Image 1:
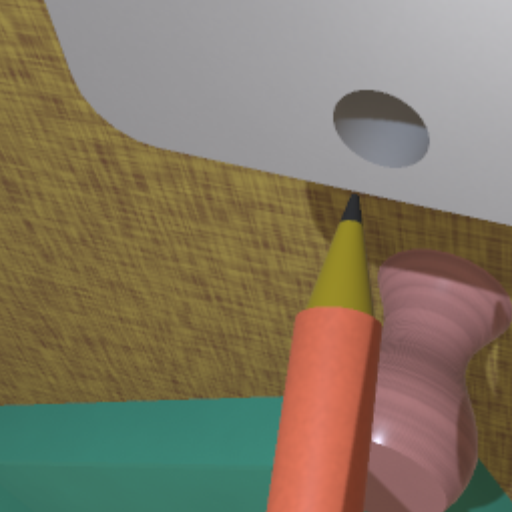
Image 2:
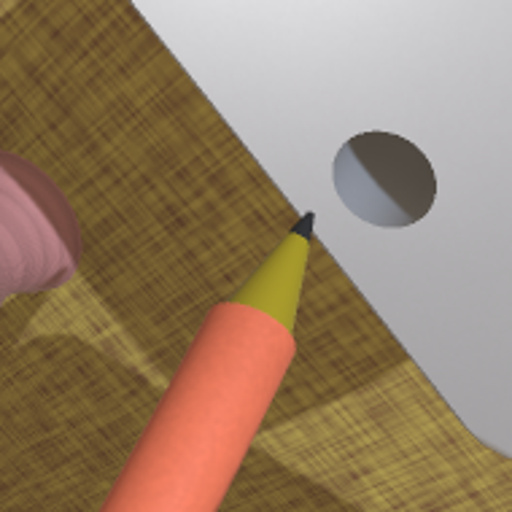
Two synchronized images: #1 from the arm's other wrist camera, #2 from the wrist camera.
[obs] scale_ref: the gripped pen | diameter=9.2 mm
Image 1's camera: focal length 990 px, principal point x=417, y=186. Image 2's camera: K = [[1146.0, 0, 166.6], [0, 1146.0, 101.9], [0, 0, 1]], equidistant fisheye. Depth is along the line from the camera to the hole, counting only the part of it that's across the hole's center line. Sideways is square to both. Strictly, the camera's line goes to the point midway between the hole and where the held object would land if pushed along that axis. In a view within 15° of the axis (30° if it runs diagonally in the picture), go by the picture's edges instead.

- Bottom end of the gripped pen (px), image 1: x=354, y=195
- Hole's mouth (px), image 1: x=380, y=130
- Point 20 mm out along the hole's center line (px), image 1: x=310, y=263
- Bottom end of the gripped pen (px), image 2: x=310, y=214
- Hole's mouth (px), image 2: x=383, y=180
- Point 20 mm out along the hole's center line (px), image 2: x=318, y=284
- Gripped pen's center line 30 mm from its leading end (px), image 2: x=186, y=458
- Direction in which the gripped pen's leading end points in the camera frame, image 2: [0.43, -0.68, 0.60]
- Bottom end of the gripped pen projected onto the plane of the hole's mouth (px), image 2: x=324, y=194
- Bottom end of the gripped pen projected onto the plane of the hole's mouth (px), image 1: x=368, y=170
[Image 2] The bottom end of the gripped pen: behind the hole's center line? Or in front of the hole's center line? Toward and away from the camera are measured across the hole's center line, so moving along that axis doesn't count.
Behind
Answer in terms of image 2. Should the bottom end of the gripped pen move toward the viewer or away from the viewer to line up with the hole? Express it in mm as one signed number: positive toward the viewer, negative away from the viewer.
5.6
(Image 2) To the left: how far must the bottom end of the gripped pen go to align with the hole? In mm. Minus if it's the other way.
-4.4
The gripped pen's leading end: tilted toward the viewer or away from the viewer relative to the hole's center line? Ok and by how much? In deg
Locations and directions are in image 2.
Toward, 18°
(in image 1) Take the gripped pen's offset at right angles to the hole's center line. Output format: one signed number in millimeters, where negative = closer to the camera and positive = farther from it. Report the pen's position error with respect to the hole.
7.0
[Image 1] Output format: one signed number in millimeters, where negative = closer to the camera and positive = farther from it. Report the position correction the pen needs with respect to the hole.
-7.0
